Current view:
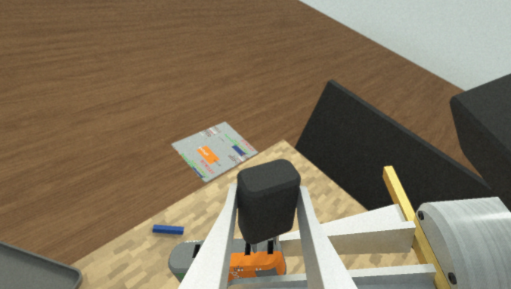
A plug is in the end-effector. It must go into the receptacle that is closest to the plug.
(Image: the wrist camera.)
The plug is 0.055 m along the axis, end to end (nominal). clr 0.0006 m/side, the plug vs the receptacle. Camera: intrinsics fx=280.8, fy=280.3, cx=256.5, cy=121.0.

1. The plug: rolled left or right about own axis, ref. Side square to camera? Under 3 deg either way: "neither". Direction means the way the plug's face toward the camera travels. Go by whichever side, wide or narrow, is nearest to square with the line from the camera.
right
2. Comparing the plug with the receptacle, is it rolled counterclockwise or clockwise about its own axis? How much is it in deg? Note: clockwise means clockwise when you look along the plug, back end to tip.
26 deg counterclockwise
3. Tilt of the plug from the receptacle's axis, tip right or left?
left
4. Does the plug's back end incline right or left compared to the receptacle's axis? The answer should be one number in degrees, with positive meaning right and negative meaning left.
12
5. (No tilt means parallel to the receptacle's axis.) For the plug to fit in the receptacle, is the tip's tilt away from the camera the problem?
Yes
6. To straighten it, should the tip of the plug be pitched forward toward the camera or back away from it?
The tip should be pitched forward toward the camera.
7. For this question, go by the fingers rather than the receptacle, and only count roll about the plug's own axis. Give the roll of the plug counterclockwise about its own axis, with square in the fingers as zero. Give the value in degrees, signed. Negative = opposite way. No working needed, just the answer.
24
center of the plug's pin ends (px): [264, 244]
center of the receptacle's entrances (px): [259, 247]
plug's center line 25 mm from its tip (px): [266, 216]
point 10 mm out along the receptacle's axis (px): [255, 237]
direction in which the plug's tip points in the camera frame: [-0.03, 0.80, 0.59]
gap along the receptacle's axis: 3.6 mm
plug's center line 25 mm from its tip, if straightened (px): [254, 216]
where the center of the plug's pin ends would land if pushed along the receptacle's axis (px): [265, 247]
